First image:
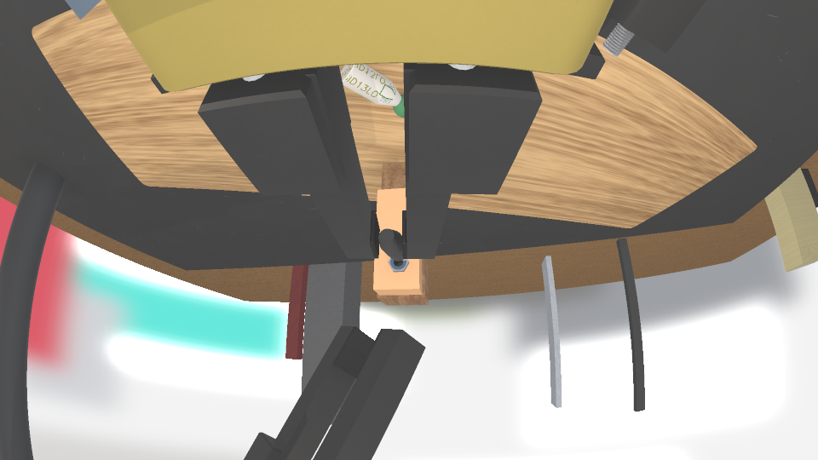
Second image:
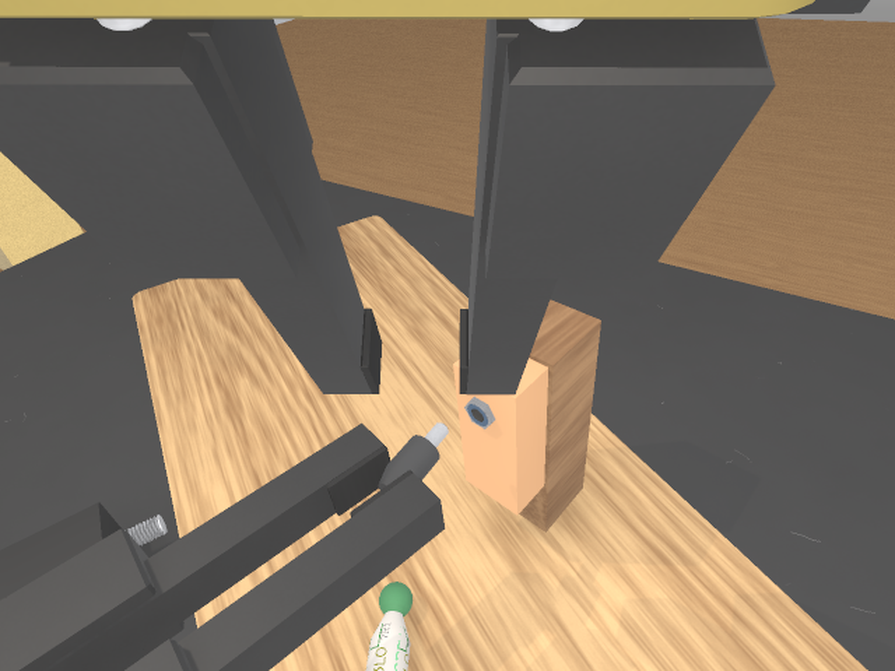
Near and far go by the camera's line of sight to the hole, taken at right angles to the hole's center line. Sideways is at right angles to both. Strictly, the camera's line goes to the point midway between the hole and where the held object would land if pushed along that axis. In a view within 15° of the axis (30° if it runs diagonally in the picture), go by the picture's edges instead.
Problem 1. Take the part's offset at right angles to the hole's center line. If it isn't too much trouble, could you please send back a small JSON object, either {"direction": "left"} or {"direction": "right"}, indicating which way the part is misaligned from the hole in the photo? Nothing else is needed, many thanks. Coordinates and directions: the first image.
{"direction": "right"}
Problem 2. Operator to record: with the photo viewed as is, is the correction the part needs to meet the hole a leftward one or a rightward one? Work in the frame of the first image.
Leftward
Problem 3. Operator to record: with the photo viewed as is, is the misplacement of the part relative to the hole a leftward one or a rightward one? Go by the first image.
Rightward
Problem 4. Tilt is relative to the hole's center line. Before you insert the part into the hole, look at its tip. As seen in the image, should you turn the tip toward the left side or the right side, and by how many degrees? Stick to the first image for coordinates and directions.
The left side, 7 degrees
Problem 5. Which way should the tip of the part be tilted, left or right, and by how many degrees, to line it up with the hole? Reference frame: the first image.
Left, 7 degrees
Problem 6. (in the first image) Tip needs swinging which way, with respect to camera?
Away from the camera.
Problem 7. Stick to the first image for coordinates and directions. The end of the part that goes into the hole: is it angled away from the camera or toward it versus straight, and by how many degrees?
Toward the camera, 4°
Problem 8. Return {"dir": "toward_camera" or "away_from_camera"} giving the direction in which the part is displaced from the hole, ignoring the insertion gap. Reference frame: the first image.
{"dir": "toward_camera"}
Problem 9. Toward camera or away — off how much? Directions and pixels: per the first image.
2.9 mm toward the camera.
